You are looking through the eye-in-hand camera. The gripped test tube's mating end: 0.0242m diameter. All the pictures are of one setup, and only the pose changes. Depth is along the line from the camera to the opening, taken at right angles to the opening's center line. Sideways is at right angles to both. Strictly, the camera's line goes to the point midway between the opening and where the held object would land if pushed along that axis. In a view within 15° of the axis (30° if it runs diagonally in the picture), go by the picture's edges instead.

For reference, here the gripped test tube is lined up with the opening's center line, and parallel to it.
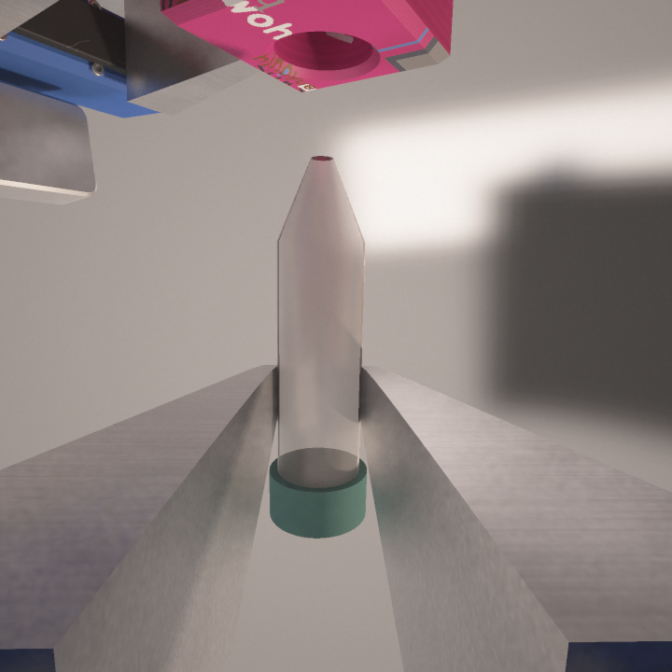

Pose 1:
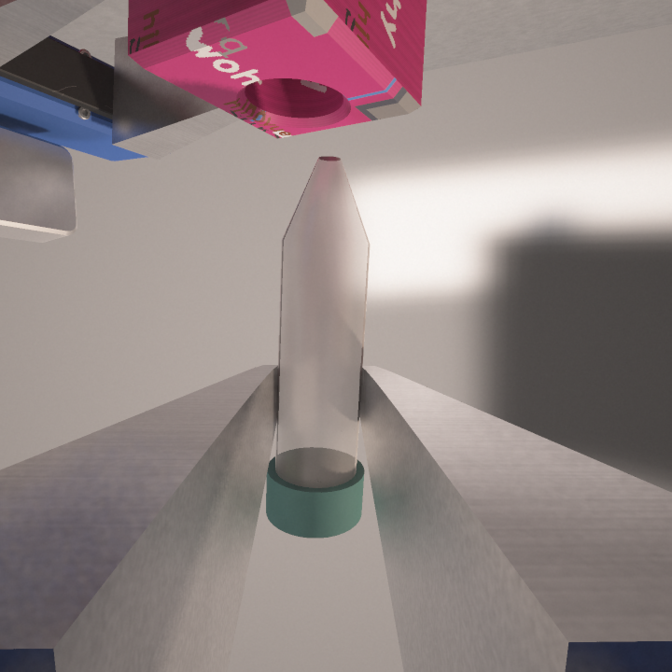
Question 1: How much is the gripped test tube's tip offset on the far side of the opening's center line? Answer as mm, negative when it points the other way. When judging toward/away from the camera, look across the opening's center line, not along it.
+2.0
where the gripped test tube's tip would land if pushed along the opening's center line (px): (331, 112)
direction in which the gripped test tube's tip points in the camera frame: [0.05, -0.98, -0.17]

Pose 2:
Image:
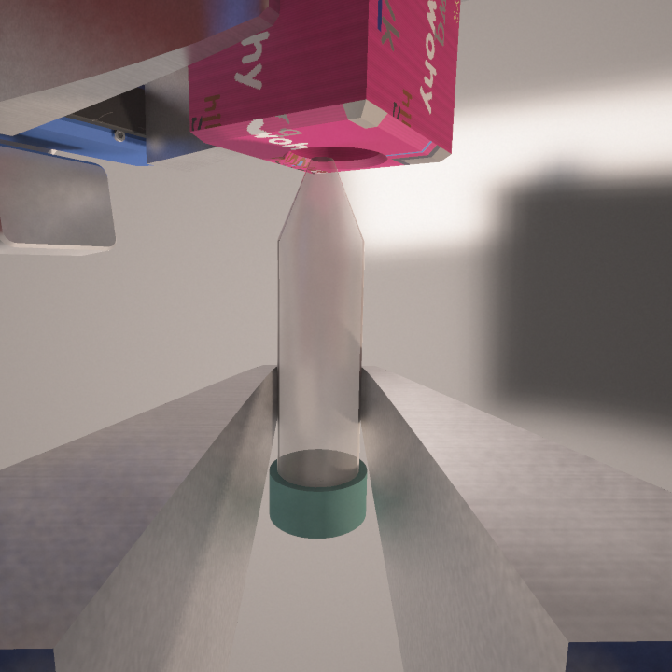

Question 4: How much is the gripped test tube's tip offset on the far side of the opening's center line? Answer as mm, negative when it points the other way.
-5.0
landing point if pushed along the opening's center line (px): (322, 154)
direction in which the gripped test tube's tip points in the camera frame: [0.02, -0.99, -0.14]

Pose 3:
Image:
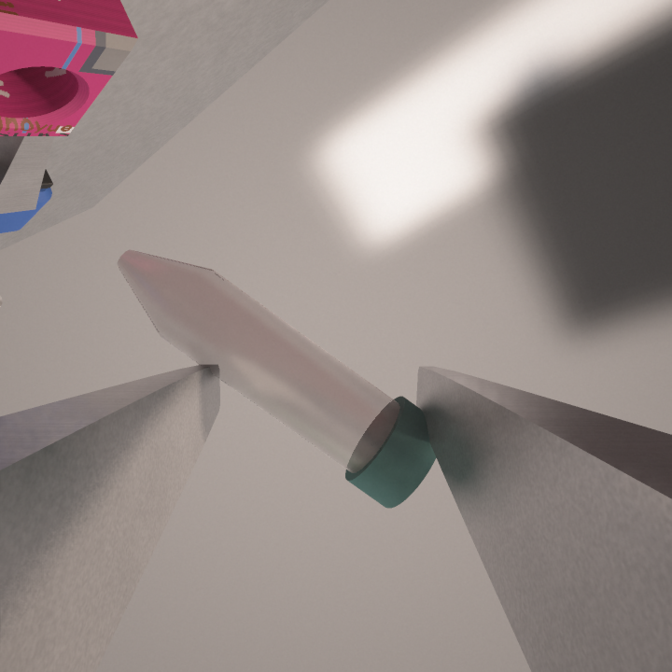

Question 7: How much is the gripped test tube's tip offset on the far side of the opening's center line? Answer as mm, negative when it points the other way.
-2.1
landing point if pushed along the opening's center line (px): (41, 93)
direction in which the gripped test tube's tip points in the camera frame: [-0.81, -0.59, -0.04]

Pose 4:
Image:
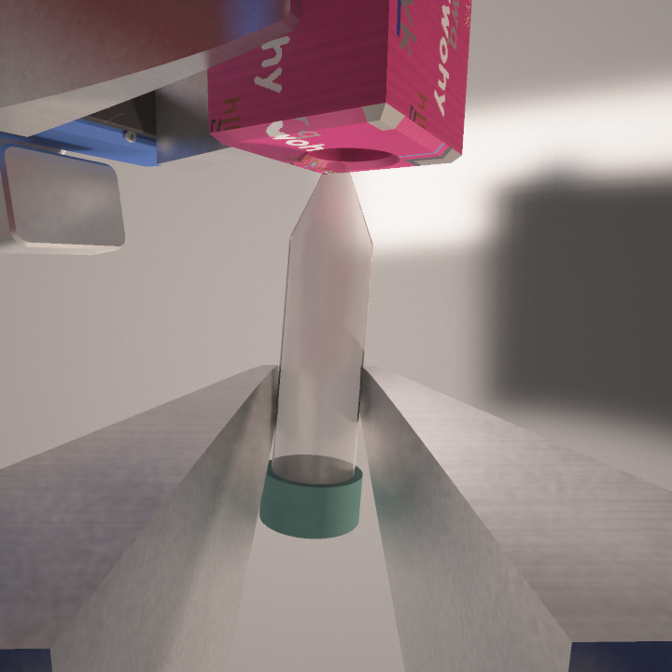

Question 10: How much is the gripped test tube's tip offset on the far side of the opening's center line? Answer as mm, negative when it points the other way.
-0.3
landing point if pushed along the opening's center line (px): (337, 159)
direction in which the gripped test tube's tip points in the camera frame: [0.08, -1.00, -0.03]
